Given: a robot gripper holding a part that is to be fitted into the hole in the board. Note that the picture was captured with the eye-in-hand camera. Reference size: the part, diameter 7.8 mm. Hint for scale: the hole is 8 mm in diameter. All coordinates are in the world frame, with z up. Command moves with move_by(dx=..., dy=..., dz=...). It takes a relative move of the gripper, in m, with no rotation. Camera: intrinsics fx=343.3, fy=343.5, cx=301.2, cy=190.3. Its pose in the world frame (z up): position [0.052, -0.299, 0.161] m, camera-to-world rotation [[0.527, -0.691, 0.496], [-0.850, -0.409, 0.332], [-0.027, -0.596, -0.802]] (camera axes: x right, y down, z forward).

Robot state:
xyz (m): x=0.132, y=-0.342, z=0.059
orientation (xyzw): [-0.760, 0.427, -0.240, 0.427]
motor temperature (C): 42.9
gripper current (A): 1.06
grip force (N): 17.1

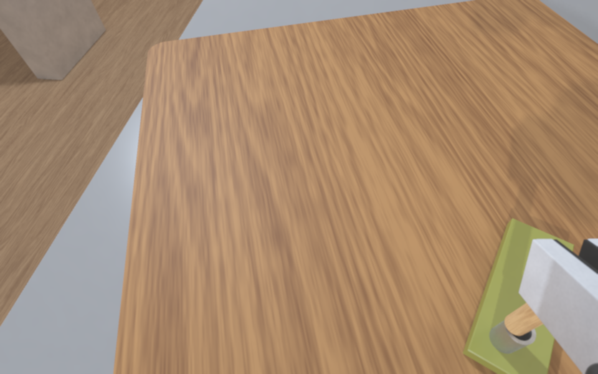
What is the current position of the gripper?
x=0.132, y=-0.342, z=0.059
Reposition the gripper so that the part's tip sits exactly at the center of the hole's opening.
move_by(dx=0.000, dy=-0.002, dz=0.000)
